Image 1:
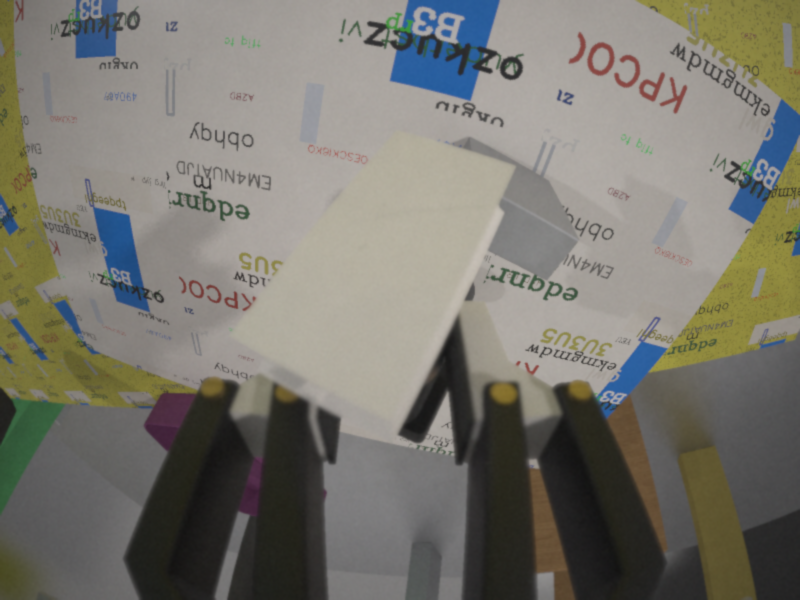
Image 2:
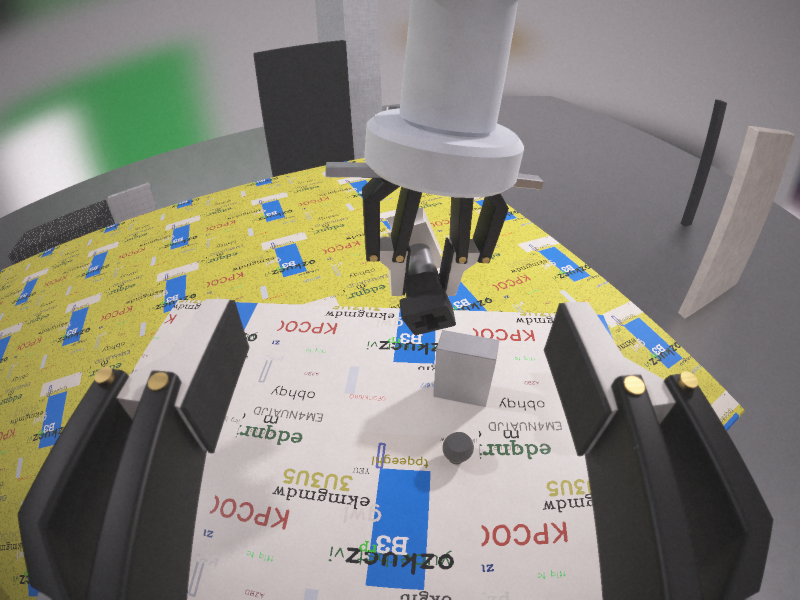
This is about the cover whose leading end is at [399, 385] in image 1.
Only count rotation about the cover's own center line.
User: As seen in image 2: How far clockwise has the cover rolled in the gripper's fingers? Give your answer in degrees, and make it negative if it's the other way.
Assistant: -26.2
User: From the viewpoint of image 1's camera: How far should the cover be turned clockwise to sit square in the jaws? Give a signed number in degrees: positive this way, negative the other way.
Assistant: -26.2
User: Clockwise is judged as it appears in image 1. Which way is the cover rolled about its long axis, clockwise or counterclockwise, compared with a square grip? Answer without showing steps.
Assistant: Clockwise
